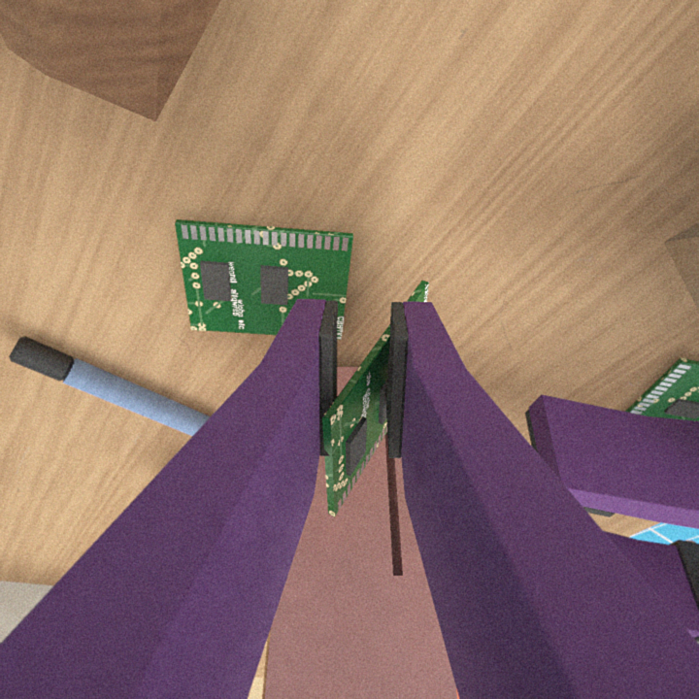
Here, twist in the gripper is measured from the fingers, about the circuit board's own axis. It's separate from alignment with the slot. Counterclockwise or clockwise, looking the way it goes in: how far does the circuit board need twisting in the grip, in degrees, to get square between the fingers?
counterclockwise, 27 degrees

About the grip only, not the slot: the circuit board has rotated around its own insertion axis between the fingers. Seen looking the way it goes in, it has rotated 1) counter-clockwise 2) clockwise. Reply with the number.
2

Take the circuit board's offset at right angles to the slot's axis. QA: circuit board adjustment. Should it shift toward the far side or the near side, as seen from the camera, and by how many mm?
Near side, 4.5 mm

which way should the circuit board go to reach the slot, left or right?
right

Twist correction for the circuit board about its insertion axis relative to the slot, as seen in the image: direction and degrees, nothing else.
counterclockwise 29°

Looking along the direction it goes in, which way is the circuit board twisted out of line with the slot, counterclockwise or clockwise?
It's twisted 29° clockwise out of line.
